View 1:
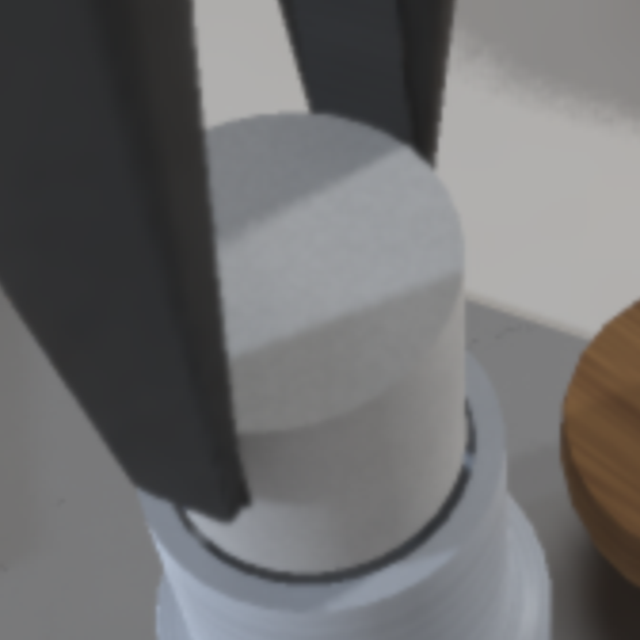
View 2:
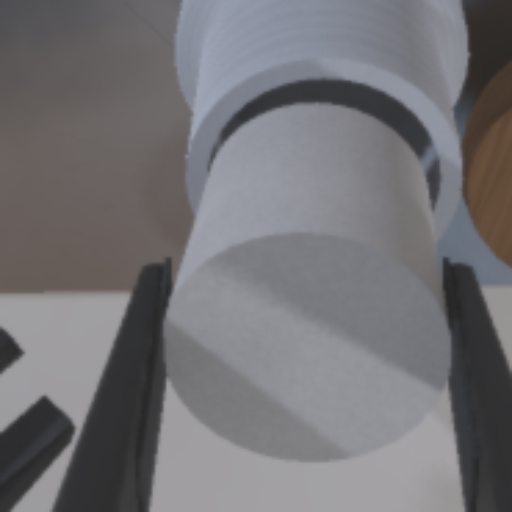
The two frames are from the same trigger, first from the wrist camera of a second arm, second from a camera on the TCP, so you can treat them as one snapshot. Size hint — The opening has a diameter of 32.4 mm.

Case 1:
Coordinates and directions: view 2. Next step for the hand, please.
Tilt the grasped bung's tail end 2.8 degrees to the right, pivoting on its leading end. Move the grasped bung 1 mm to the right and 1 mm nearer to the camera. Then slide it straight in.
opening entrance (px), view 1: [318, 445]
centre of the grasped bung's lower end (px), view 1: [316, 437]
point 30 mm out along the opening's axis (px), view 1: [281, 268]
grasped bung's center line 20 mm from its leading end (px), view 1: [287, 329]
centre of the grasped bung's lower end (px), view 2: [317, 198]
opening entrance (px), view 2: [324, 179]
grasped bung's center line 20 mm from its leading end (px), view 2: [310, 292]
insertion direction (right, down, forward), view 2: [0.00, -0.42, 0.91]
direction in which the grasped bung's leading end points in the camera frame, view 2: [0.05, -0.42, 0.91]
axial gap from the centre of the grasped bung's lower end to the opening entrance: 4 mm
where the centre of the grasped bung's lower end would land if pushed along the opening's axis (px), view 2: [317, 184]
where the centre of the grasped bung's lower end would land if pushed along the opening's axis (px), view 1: [320, 455]
